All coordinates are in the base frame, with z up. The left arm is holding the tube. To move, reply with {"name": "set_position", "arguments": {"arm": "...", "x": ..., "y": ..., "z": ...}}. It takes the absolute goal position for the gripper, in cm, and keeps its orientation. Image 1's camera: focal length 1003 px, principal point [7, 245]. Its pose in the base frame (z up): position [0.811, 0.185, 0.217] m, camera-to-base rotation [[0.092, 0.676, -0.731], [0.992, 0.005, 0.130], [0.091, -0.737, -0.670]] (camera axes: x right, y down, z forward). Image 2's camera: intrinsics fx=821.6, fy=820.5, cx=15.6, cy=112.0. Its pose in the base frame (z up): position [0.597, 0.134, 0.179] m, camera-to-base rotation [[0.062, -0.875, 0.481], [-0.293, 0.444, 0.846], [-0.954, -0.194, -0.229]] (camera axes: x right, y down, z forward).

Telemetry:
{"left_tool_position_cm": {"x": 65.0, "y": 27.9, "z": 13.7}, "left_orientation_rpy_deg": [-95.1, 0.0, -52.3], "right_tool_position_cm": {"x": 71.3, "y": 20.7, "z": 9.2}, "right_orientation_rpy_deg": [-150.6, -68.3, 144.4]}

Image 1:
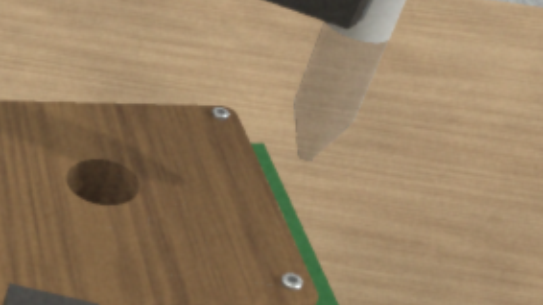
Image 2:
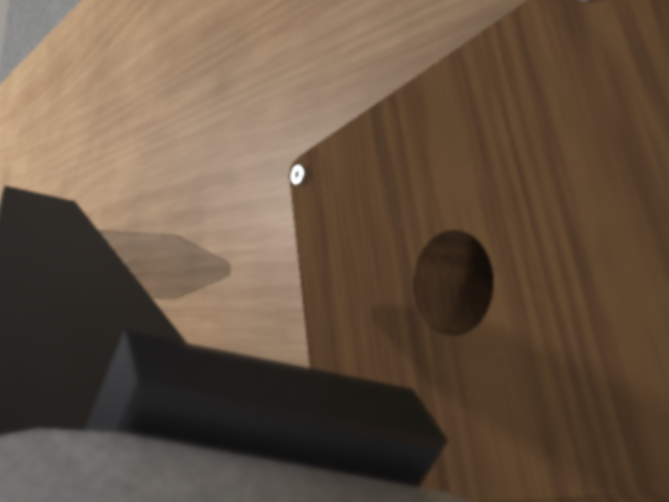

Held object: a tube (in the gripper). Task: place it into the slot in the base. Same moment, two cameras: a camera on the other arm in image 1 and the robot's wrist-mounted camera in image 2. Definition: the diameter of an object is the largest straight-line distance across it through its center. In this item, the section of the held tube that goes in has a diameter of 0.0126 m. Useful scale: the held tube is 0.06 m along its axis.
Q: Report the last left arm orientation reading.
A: [-95.1, 0.0, -52.3]

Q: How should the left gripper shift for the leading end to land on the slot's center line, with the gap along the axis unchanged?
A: {"name": "set_position", "arguments": {"arm": "left", "x": 63.9, "y": 24.0, "z": 13.7}}

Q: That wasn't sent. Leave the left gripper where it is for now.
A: {"name": "set_position", "arguments": {"arm": "left", "x": 65.0, "y": 27.9, "z": 13.7}}
